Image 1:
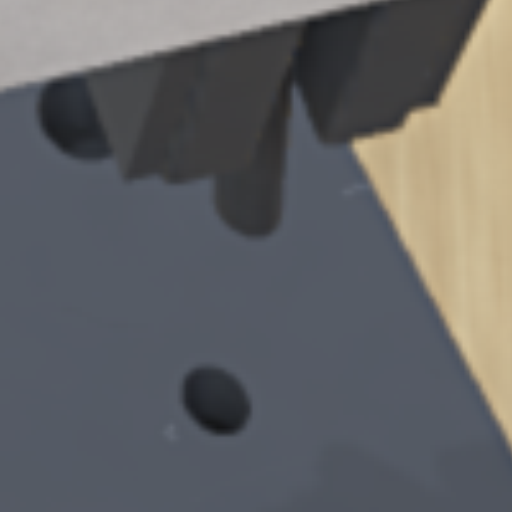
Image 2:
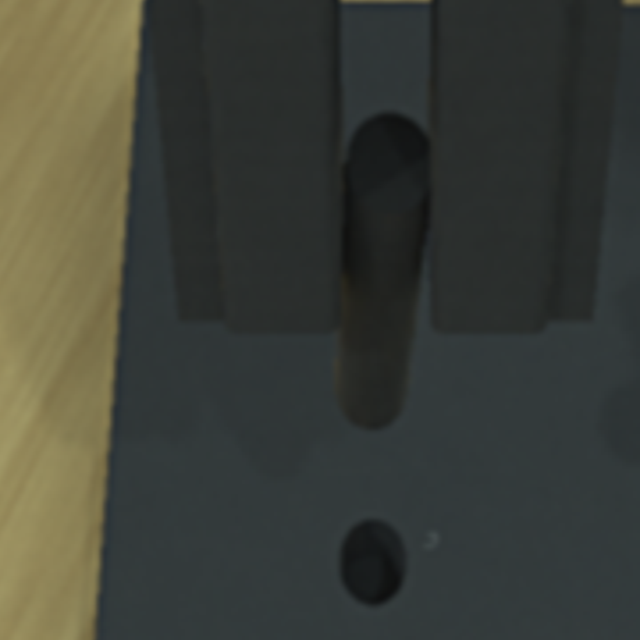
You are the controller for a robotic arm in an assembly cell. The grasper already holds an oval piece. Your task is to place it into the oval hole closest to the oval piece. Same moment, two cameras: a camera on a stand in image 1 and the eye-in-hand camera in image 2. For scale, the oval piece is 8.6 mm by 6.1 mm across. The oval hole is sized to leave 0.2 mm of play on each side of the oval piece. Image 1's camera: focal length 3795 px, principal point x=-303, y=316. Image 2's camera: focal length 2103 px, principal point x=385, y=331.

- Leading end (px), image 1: x=247, y=202
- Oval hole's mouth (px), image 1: x=215, y=400
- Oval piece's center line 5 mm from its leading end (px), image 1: x=249, y=168
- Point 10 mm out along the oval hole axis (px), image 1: x=221, y=339
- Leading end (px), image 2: x=371, y=383
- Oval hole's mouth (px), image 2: x=372, y=562
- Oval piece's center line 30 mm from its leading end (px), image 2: x=389, y=169
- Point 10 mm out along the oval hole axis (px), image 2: x=374, y=516
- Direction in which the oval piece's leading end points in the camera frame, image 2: [-0.05, 0.51, 0.86]
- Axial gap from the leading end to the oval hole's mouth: 32.2 mm
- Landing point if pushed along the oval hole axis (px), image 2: x=366, y=549
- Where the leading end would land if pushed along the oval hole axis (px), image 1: x=226, y=408

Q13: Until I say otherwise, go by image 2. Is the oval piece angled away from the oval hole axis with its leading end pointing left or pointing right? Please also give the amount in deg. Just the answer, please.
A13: Left, 2°

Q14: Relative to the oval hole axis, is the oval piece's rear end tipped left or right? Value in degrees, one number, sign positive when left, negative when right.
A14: -2

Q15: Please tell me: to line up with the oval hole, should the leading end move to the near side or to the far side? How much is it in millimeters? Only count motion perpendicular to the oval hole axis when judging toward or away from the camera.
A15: Near side, 1.3 mm

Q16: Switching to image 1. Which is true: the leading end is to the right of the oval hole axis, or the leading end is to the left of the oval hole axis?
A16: Right
